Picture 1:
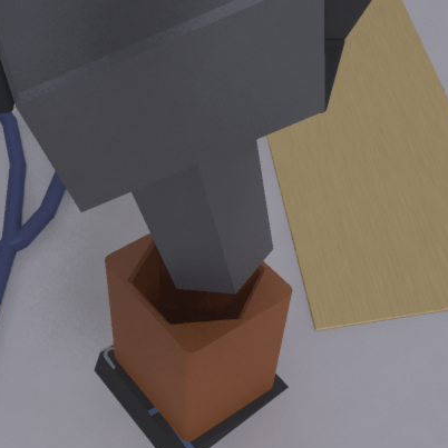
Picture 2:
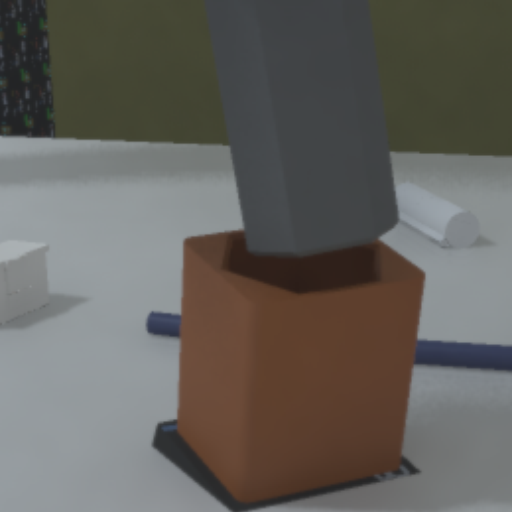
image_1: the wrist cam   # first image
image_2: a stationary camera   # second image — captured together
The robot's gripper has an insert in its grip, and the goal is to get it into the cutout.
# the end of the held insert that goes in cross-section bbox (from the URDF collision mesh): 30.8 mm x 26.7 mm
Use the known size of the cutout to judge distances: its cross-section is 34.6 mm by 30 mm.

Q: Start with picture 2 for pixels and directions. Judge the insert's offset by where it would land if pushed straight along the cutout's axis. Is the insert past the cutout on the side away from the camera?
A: No
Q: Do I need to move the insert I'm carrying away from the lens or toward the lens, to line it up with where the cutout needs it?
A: I need to move it away from the lens.
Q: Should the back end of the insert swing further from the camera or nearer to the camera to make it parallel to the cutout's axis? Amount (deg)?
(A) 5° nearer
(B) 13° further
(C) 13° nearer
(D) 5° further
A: C
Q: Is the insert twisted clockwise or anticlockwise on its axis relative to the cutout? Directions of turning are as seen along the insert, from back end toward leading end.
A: clockwise
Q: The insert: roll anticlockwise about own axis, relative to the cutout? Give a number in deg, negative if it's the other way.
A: -18
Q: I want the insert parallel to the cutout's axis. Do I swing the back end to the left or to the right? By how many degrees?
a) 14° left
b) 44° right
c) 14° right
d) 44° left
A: c
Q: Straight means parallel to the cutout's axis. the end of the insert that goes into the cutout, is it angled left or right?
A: right
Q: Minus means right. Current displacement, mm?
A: -4.2 mm
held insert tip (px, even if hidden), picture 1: (214,246)
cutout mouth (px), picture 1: (196,274)
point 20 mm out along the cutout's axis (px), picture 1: (199,220)
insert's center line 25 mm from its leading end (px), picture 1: (199,197)
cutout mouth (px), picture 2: (302,256)
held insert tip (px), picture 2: (324,241)
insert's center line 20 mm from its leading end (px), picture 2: (308,140)
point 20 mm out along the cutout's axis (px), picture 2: (310,162)
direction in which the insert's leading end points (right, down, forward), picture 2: [0.19, 0.94, 0.30]
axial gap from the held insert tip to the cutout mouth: 5.7 mm
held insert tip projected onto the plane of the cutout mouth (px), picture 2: (322,268)
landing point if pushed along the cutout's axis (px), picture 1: (213,261)
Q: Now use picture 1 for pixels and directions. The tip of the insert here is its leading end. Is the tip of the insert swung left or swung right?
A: It's swung right.
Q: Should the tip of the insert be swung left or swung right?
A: It should be swung left.
